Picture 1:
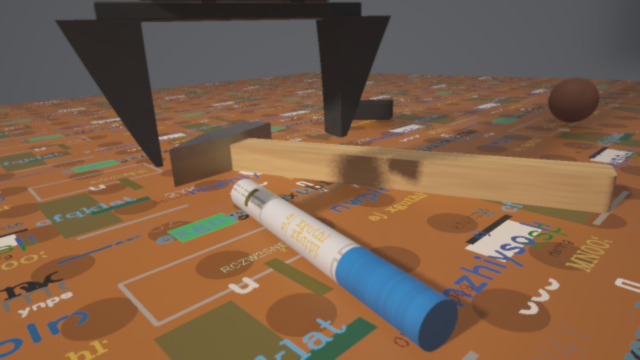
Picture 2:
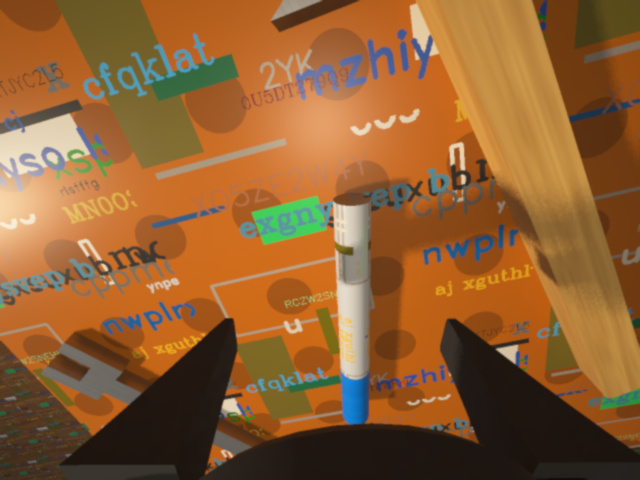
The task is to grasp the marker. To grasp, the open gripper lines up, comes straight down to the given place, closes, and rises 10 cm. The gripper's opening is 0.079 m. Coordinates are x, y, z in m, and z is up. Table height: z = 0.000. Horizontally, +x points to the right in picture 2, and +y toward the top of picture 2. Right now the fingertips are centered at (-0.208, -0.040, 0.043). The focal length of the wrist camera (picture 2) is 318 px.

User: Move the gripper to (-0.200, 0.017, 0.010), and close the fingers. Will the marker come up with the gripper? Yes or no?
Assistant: No
